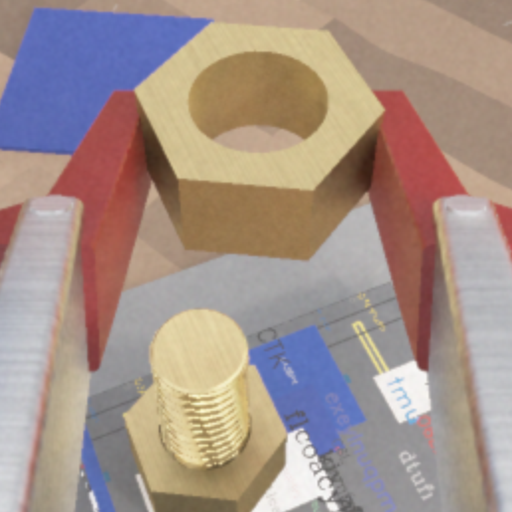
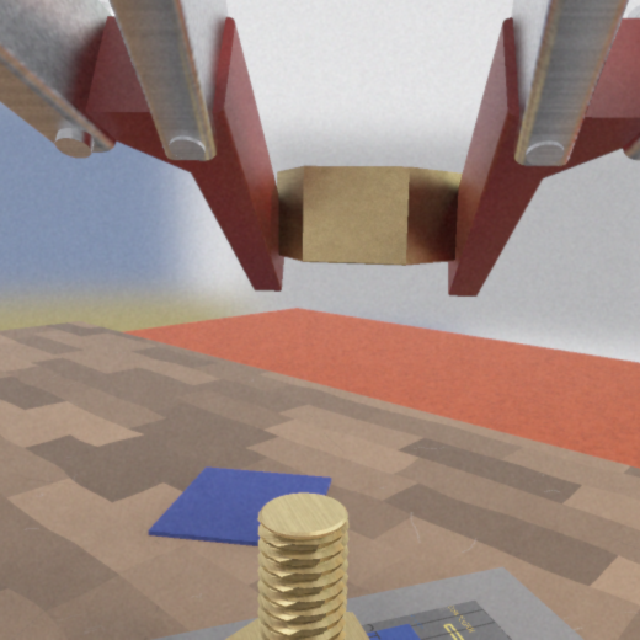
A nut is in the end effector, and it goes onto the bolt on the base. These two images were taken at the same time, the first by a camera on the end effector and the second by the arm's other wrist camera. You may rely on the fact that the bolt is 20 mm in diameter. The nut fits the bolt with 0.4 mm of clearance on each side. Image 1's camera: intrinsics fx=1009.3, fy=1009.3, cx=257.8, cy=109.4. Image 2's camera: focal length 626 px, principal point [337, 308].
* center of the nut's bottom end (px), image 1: [258, 173]
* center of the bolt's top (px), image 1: [198, 348]
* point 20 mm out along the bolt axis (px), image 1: [194, 293]
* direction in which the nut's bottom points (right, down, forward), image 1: [0.00, 0.68, 0.73]
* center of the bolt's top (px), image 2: [303, 511]
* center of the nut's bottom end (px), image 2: [365, 258]
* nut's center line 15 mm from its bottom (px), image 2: [367, 182]
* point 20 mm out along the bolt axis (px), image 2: [304, 423]
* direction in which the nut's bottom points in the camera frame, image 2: [-0.02, 0.99, 0.15]
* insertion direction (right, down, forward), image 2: [-0.02, 0.99, 0.15]
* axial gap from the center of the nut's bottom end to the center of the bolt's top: 55.4 mm
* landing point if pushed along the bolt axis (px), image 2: [358, 515]
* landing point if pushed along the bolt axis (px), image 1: [258, 351]

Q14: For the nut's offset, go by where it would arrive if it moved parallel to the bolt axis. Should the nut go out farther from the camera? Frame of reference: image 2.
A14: Yes

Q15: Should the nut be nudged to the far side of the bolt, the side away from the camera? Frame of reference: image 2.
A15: Yes

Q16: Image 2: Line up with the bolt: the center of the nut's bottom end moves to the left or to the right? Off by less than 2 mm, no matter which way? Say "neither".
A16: left

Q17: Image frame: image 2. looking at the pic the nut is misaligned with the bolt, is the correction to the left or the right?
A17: to the left
